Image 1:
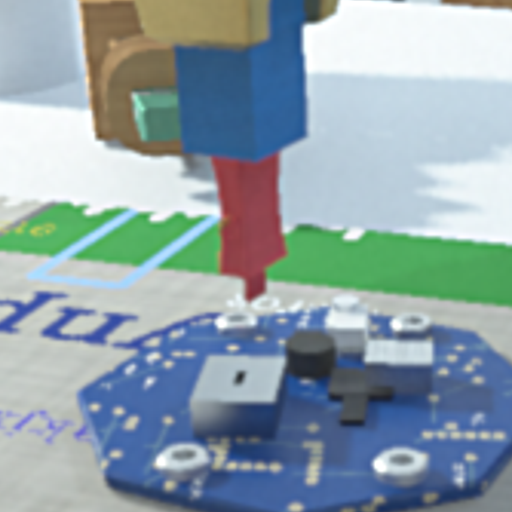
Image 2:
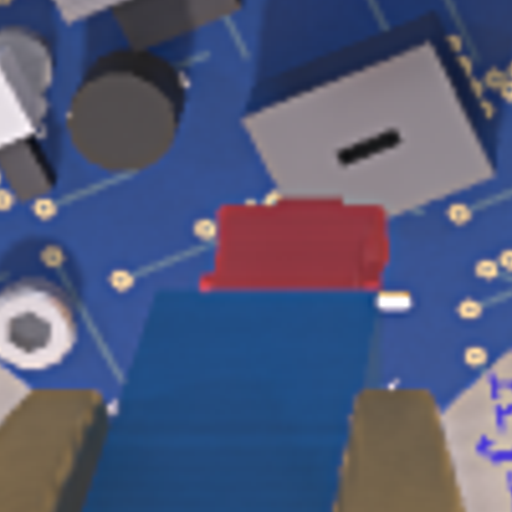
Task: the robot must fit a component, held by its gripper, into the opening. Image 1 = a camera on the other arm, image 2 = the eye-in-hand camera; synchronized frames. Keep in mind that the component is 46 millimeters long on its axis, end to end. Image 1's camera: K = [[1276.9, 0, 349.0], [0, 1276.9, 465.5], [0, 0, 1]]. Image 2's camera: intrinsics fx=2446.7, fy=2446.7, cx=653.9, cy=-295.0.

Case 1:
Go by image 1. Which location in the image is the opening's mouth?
(239, 377)
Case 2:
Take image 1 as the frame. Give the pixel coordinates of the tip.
(255, 297)
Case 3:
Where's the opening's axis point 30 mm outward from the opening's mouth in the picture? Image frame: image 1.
(226, 165)
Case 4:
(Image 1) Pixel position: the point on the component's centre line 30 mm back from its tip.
(242, 72)
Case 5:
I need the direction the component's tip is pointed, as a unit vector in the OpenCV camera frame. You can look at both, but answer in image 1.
[0.02, 0.87, 0.49]
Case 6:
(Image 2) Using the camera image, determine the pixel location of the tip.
(310, 202)
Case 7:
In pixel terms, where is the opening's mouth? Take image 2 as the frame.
(368, 147)
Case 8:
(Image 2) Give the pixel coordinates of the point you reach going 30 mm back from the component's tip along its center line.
(250, 462)
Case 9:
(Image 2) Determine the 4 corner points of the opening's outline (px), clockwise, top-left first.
(334, 151), (395, 127), (403, 143), (342, 167)
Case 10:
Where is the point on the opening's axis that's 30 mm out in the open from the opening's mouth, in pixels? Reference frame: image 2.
(321, 374)
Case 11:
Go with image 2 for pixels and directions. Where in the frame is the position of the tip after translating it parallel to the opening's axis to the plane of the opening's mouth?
(329, 127)
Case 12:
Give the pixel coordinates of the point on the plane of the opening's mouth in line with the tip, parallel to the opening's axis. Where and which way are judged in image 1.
(259, 372)
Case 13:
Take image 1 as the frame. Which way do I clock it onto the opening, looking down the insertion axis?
Counterclockwise
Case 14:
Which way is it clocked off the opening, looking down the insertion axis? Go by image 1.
Clockwise
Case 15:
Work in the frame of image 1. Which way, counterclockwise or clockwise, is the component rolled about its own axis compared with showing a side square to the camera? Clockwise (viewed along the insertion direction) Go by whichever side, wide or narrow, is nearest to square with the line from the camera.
clockwise
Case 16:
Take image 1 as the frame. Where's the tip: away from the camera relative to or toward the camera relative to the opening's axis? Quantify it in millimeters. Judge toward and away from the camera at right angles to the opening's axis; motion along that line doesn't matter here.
away, 1.5 mm
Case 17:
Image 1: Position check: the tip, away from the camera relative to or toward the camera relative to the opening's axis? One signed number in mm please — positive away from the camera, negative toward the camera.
+1.5
